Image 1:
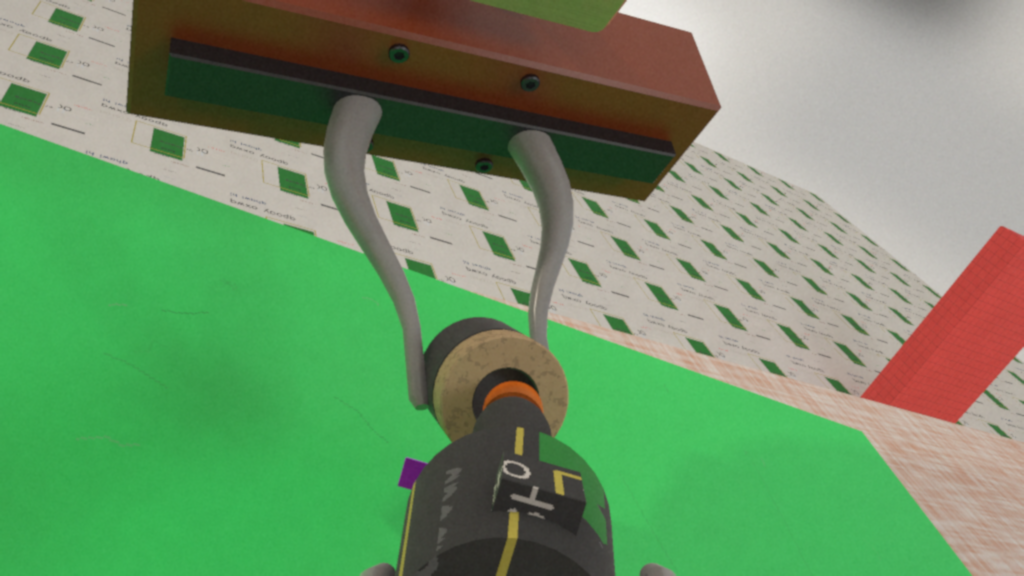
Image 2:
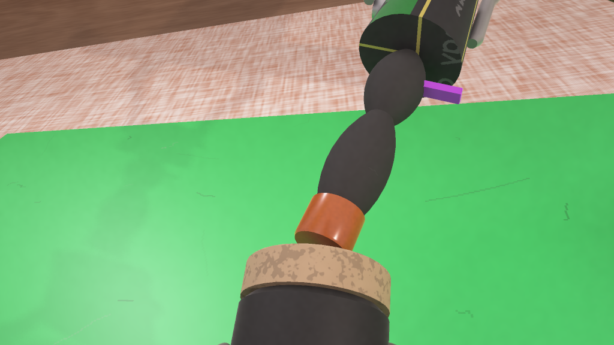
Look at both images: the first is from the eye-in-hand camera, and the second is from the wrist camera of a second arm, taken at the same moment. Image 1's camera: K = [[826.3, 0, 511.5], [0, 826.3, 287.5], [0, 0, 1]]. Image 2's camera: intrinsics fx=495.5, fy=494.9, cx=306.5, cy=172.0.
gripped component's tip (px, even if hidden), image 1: (513, 410)
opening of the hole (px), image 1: (506, 401)
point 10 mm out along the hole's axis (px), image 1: (521, 415)
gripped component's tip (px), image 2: (320, 247)
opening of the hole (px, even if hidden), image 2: (318, 271)
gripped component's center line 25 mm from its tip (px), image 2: (368, 145)
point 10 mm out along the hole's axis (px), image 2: (323, 220)
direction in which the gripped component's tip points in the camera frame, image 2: [-0.40, 0.76, -0.50]
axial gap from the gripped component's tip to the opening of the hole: 4.7 mm
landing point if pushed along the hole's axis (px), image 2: (317, 272)
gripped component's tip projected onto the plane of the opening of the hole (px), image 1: (506, 403)

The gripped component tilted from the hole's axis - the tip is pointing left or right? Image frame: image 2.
left

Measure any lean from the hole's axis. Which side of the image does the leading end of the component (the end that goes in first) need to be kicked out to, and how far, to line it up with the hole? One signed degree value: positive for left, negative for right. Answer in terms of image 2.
-17.0°

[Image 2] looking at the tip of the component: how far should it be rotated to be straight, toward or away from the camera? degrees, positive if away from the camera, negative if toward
+2.0°

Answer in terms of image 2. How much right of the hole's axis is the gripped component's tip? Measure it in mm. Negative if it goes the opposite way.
0.0

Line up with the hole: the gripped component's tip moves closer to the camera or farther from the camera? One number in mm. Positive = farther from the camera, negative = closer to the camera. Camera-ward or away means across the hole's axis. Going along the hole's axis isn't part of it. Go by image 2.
-0.3

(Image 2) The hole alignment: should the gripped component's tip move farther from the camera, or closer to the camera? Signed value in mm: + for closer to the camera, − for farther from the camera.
0.3

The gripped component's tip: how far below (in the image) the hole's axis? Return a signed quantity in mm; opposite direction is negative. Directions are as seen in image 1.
0.3

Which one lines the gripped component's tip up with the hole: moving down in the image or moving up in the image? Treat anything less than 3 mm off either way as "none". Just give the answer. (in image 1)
none

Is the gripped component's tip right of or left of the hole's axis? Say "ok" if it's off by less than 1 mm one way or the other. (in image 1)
ok

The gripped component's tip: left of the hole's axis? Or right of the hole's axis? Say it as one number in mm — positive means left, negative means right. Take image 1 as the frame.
0.0
